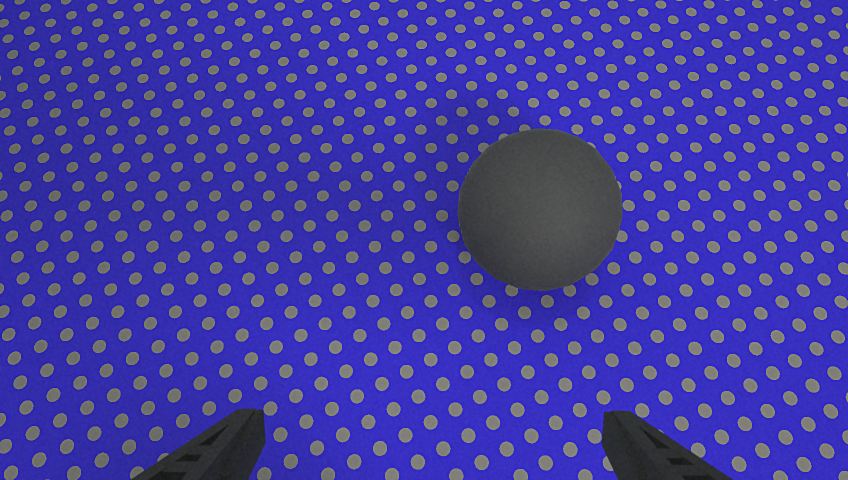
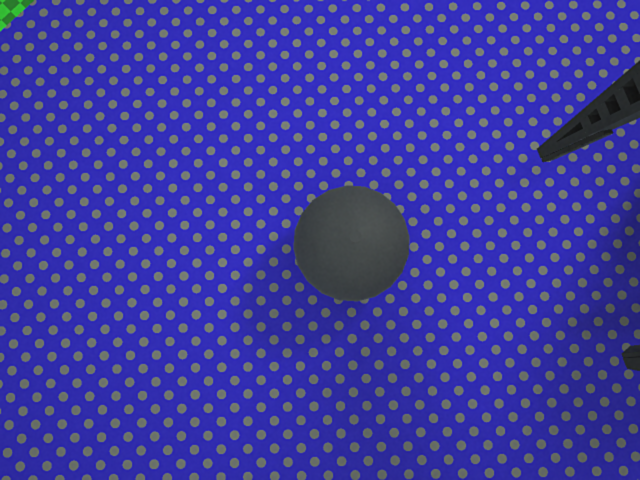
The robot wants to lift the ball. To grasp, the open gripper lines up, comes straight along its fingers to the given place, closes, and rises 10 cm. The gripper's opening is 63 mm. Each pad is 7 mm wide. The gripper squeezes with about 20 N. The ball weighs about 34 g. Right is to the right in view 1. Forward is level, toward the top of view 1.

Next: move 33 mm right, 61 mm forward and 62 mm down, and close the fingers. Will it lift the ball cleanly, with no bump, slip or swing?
Yes.

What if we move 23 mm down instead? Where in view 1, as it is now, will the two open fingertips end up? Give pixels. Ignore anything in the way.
(291, 432) and (575, 433)

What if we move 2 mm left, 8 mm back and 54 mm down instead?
(308, 471) and (544, 472)

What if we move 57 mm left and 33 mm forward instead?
(7, 261) and (308, 261)

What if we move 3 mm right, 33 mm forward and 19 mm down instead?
(310, 284) and (576, 285)

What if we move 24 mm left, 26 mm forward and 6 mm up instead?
(145, 284) and (468, 285)
